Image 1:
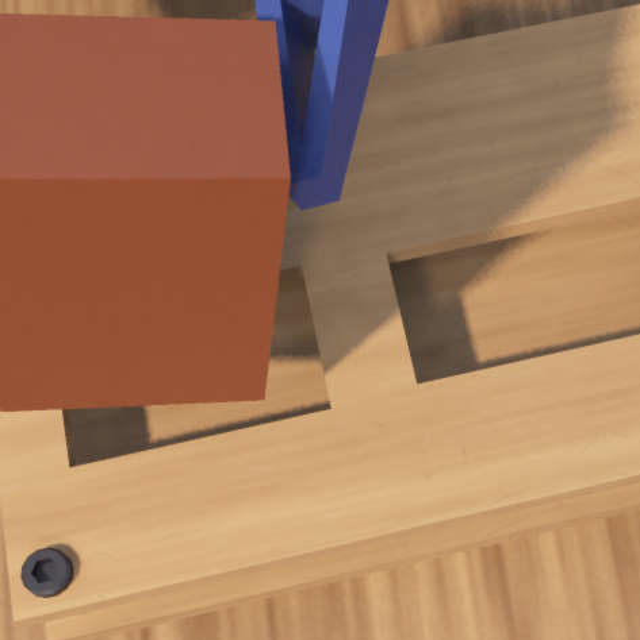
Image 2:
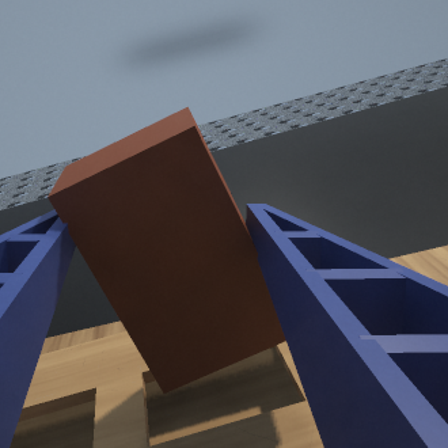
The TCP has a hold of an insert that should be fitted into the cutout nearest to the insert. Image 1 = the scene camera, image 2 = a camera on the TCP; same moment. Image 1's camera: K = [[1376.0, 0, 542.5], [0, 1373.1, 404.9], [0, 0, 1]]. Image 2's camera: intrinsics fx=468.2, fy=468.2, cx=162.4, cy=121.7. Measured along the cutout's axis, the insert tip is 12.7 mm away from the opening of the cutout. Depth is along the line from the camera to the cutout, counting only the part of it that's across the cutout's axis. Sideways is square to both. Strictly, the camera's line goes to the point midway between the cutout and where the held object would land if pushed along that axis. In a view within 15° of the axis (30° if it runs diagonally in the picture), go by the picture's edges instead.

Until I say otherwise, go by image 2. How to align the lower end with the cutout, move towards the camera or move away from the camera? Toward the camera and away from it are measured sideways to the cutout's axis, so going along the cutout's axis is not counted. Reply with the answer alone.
Towards
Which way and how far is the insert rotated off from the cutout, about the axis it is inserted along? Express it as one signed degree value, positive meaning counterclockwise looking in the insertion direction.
-5°
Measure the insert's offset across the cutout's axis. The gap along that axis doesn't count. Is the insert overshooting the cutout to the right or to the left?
right
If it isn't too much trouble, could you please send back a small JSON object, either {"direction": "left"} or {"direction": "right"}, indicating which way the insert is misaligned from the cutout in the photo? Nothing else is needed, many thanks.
{"direction": "right"}
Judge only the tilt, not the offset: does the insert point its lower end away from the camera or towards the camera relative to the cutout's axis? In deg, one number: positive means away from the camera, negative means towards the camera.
1
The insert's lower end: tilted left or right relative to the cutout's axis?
Right
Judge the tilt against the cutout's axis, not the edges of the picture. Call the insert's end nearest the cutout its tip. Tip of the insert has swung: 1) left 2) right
2
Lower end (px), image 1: x=133, y=339
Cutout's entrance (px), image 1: x=189, y=363
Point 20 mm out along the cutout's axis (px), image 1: x=154, y=303
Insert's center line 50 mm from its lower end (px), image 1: x=116, y=123
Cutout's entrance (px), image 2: x=216, y=385
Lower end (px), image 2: x=224, y=335
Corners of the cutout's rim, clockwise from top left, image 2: x=141, y=372, x=272, y=335, x=306, y=400, x=147, y=446
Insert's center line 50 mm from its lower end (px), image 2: x=133, y=166
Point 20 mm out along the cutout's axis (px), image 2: x=199, y=317
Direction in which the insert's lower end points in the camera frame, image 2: [0.45, 0.87, 0.21]
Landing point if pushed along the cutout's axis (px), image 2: x=234, y=378
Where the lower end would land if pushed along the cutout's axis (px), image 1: x=156, y=374
